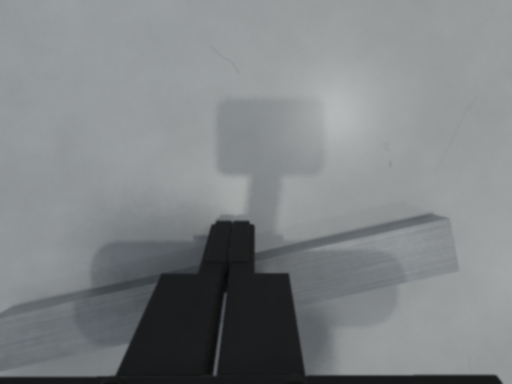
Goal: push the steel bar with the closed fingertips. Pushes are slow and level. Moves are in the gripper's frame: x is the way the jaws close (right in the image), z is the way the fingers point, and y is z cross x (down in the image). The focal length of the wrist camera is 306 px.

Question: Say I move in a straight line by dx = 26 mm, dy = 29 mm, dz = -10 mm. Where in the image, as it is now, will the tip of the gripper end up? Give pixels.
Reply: [292, 304]

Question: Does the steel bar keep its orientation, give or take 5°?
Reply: No

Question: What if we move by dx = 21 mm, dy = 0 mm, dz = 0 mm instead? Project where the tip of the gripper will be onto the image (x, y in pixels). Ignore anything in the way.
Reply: [281, 234]
